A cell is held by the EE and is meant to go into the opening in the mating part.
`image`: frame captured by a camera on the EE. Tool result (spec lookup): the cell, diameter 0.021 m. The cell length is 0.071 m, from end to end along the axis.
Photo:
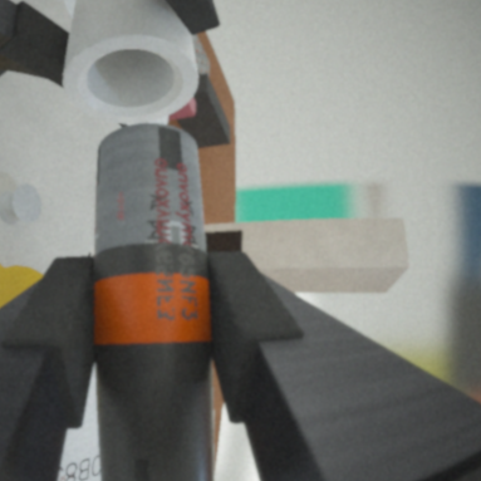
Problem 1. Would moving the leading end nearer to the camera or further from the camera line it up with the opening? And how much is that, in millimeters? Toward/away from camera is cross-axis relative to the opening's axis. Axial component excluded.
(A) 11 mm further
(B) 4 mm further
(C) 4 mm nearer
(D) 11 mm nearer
B
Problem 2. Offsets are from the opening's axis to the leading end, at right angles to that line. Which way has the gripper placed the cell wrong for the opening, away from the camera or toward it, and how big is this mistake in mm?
Toward the camera, 4 mm.
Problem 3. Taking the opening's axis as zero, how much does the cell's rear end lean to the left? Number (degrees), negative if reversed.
1
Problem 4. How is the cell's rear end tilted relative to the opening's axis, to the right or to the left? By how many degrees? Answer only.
1° left
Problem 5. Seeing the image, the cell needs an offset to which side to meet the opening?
The left
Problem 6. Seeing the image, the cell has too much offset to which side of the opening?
The right
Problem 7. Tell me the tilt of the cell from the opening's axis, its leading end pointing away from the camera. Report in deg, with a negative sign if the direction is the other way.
1
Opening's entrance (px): (130, 85)
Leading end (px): (147, 151)
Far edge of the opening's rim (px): (132, 112)
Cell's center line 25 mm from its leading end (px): (150, 265)
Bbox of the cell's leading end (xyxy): [97, 121, 196, 174]
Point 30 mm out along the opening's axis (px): (133, 187)
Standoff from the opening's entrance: 23 mm
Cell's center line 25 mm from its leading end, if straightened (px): (153, 266)
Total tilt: 2°
